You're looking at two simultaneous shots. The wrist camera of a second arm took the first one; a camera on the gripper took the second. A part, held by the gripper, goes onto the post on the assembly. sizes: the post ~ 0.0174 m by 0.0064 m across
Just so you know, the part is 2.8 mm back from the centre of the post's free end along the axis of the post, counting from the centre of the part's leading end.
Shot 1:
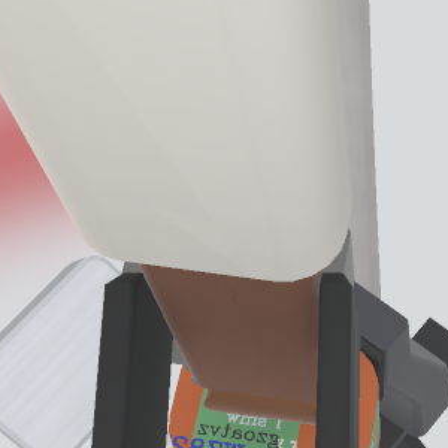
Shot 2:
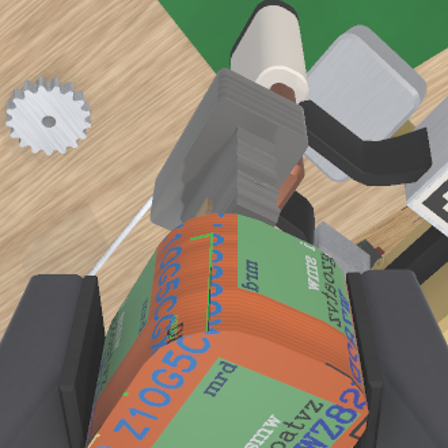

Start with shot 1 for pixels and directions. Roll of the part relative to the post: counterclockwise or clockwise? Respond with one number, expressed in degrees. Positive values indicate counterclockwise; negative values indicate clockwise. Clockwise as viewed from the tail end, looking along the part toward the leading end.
0
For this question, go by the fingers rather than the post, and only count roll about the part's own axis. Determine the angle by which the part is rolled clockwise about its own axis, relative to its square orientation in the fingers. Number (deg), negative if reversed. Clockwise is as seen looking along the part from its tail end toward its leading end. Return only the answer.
+30
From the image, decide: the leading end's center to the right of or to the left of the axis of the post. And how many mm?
0 mm
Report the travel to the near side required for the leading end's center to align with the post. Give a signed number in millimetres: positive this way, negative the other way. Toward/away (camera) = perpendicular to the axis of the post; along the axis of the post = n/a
+17
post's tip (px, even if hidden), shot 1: x=266, y=376
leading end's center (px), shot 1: x=233, y=270
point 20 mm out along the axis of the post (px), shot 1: x=282, y=429
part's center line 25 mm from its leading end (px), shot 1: x=256, y=346
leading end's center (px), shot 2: x=227, y=146
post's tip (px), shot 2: x=274, y=199
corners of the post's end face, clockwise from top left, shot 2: x=285, y=170, x=298, y=177, x=264, y=227, x=250, y=221
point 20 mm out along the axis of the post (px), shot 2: x=278, y=257
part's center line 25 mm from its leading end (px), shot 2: x=225, y=218
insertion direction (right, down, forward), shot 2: [0.01, -0.59, 0.81]
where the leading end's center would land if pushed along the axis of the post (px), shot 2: x=227, y=139
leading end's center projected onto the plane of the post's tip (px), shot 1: x=229, y=260
